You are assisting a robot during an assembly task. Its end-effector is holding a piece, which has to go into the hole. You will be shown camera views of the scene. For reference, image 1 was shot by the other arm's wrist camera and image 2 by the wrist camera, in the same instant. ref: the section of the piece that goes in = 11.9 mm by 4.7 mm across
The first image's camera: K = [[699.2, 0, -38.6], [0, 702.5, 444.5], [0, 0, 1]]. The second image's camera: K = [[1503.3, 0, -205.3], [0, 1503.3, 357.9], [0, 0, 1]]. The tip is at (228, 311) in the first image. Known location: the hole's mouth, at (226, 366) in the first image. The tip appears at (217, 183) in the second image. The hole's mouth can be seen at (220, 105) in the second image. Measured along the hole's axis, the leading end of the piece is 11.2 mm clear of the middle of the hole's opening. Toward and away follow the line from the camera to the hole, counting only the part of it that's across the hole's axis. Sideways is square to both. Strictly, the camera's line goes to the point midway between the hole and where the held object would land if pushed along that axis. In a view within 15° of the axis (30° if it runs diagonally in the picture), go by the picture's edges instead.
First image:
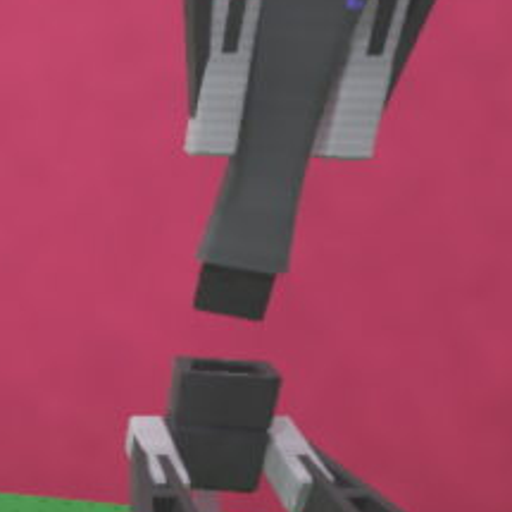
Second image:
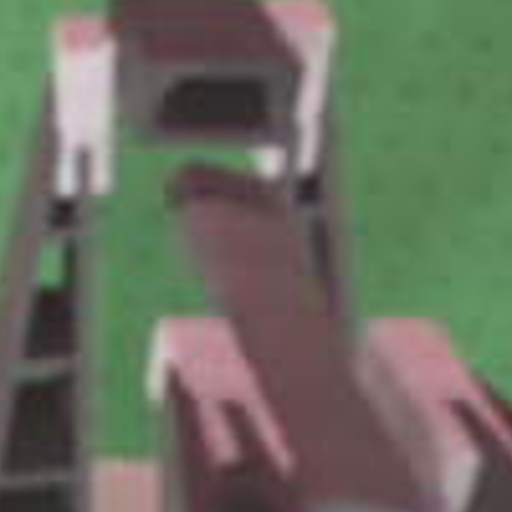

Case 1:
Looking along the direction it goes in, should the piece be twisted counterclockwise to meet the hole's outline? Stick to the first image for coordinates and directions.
Yes.

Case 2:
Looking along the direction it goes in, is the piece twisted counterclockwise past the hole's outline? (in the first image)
No.

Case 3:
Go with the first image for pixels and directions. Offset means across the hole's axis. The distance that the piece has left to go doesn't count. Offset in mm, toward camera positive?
4.5 mm

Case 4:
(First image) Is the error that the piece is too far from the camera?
No

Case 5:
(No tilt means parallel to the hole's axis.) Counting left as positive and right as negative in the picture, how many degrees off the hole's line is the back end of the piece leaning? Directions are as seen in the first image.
-4°

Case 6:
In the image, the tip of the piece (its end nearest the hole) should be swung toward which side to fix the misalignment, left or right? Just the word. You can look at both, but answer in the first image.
right

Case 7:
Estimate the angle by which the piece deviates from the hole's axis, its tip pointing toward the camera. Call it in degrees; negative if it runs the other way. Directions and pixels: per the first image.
-8

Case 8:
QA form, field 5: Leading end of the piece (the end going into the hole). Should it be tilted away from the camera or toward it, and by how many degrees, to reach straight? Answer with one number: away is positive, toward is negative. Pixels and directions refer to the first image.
-8°
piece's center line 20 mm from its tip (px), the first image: (259, 193)
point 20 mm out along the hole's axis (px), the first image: (246, 256)
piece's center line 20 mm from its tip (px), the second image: (269, 306)
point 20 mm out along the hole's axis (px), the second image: (270, 188)
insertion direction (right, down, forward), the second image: [-0.01, -0.55, 0.83]
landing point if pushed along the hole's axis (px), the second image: (192, 138)
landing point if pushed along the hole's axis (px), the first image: (217, 372)
